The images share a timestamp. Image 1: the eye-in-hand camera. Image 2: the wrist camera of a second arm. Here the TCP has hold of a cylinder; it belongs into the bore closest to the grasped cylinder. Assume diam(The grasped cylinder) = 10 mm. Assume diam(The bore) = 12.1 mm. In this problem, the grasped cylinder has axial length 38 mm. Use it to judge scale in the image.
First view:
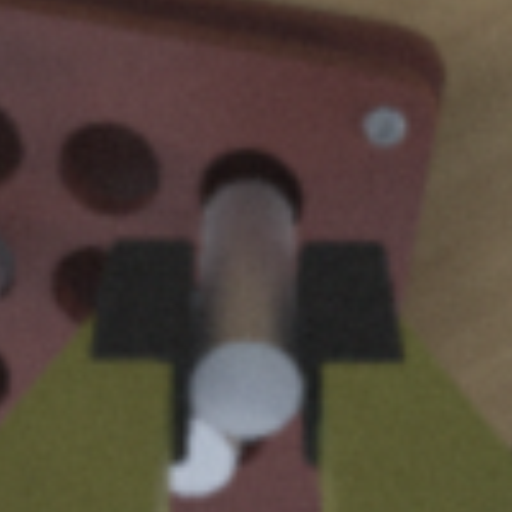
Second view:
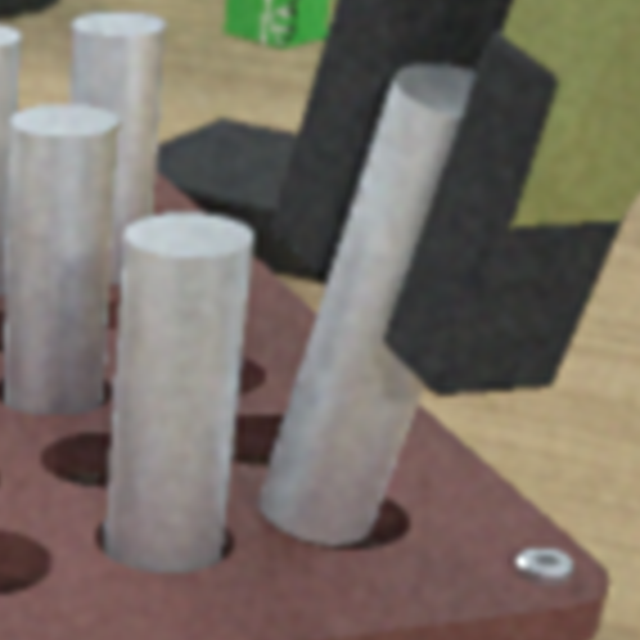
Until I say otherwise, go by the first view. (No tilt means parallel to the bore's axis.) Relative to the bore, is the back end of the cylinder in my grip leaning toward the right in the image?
Yes
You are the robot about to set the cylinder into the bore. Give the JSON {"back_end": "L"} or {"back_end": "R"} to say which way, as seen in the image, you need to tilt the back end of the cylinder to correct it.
{"back_end": "L"}
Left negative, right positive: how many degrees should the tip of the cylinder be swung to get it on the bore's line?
8°
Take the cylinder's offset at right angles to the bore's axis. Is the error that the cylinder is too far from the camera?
Yes
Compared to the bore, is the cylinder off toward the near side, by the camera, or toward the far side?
Toward the far side, 2.5 mm.
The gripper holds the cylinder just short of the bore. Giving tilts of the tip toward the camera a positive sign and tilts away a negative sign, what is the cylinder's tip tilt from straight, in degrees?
-8°
